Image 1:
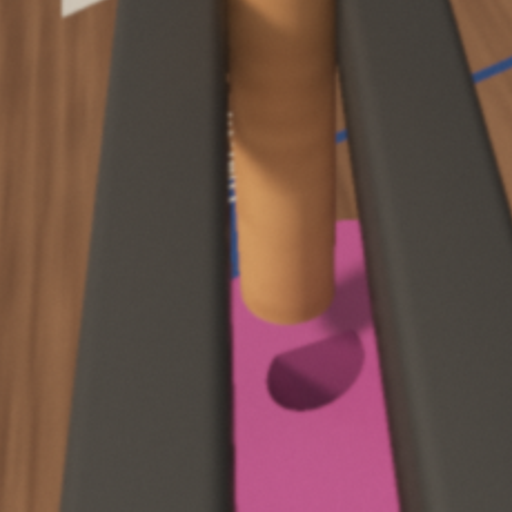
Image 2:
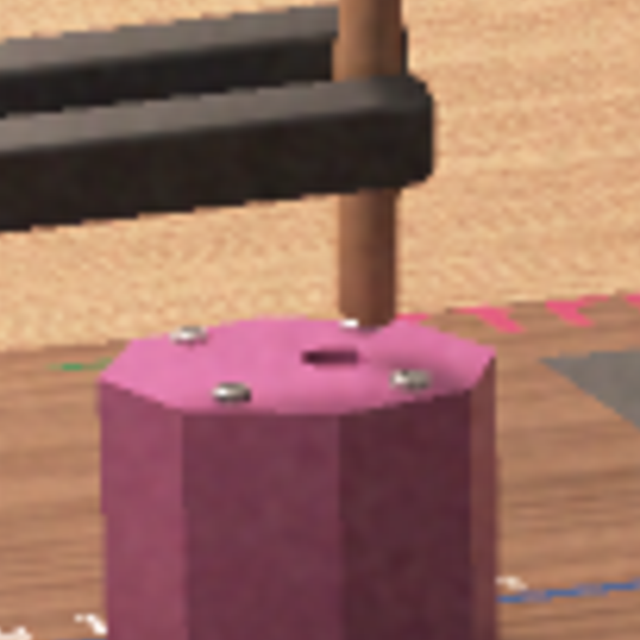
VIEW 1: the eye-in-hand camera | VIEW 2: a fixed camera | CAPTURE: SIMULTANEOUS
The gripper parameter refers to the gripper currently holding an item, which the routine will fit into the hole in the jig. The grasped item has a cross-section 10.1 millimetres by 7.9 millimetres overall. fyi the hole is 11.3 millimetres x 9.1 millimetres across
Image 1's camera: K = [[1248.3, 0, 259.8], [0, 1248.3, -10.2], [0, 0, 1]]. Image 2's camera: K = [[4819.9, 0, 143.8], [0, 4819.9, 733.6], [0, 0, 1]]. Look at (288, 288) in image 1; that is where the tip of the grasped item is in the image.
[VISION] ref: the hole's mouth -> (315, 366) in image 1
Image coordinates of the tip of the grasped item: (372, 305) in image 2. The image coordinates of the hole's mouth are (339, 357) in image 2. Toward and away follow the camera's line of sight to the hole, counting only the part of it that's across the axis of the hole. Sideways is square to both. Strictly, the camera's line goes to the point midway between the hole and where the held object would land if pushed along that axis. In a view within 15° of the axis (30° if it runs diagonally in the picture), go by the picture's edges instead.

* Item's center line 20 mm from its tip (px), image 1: (284, 143)
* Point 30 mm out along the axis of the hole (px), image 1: (194, 160)
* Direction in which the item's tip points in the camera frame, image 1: [0.03, 0.84, 0.55]
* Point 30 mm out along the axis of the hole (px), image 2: (336, 146)
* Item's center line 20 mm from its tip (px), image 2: (373, 187)
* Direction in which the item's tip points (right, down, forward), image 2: [0.02, 0.76, 0.65]
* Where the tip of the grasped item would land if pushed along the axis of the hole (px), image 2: (372, 355)
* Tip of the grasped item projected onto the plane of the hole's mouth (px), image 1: (313, 333)
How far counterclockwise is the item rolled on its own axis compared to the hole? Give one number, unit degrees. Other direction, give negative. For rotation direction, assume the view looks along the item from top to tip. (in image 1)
0
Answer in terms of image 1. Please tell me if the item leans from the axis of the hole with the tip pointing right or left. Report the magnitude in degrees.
19° left
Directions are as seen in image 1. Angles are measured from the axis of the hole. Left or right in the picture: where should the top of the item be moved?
Left
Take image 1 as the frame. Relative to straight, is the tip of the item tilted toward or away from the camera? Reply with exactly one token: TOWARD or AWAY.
AWAY
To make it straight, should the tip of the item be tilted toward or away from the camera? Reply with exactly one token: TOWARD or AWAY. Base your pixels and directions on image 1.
TOWARD
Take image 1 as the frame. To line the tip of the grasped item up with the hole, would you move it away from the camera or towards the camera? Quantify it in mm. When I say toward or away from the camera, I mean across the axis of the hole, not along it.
4.5 mm towards
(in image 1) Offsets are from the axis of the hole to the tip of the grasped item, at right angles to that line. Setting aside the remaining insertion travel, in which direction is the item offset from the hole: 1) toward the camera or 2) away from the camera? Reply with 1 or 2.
2
